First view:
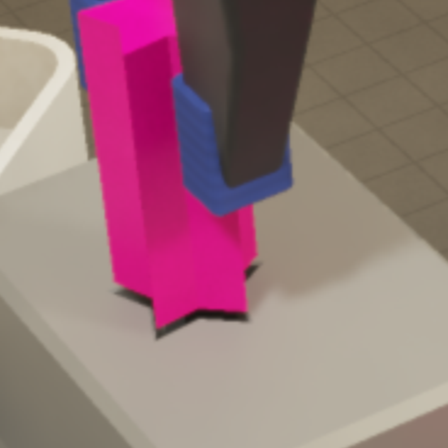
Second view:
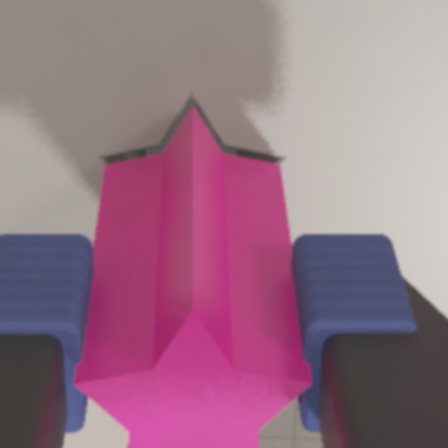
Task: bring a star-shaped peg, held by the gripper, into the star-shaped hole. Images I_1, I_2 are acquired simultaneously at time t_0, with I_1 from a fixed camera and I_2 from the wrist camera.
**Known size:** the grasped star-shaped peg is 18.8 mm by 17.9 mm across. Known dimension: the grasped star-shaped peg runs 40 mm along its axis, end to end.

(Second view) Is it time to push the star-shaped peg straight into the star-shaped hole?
Yes. It's lined up and straight, so slide it straight in.
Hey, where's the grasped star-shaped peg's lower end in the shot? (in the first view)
(190, 282)
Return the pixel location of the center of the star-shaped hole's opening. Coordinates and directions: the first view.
(190, 291)
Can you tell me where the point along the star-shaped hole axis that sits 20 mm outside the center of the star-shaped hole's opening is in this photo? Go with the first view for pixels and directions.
(176, 162)
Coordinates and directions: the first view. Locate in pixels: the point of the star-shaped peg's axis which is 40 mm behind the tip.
(159, 15)
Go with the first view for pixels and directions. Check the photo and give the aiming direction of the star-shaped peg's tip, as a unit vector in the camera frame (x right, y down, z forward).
[0.09, 0.78, 0.62]
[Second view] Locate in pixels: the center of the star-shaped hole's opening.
(191, 185)
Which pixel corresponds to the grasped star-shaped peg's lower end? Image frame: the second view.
(192, 190)
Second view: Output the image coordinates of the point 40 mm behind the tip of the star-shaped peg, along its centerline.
(193, 411)
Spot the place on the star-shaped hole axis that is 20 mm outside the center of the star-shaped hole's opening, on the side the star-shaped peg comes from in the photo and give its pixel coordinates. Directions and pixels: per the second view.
(191, 277)
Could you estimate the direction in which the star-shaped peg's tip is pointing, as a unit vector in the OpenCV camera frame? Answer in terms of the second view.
[-0.02, -0.51, 0.86]
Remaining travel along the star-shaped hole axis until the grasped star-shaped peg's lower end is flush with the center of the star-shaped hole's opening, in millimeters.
1 mm
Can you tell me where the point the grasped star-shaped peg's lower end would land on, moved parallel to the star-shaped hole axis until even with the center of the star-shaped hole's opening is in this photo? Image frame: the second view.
(192, 185)
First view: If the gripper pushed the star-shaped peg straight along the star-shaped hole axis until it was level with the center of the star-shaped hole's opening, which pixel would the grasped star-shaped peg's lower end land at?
(191, 291)
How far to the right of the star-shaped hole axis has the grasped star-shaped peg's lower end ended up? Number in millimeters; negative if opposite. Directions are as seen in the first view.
0
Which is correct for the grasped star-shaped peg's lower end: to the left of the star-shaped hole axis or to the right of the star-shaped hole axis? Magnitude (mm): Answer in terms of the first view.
0 mm
